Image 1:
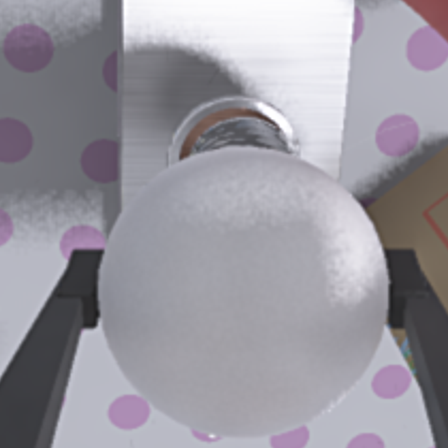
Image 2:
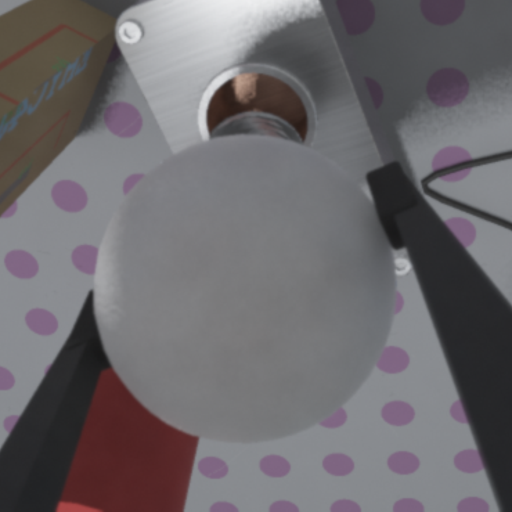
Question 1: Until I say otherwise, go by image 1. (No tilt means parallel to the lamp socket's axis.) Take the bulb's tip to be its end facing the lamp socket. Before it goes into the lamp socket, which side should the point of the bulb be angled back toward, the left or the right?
It should be angled back toward the left.
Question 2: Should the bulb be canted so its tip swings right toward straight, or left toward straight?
Left
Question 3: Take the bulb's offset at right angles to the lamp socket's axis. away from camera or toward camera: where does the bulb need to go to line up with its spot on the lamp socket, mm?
away from camera, 3.9 mm
